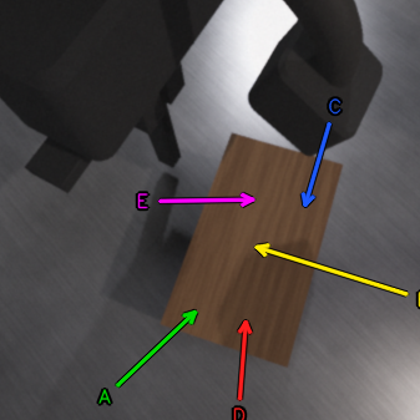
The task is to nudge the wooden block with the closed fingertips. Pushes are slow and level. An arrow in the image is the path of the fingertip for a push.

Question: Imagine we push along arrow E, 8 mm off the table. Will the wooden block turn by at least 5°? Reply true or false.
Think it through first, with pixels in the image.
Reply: The push goes from [160, 201] to [252, 199].
In the image, it goes mostly right.
The center of mass is at [253, 252]. Projected to the push's height, it's at [252, 258].
The push's line passes above the center of mass.
Pushing right, above the center of mass, turns it clockwise.
Answer: true
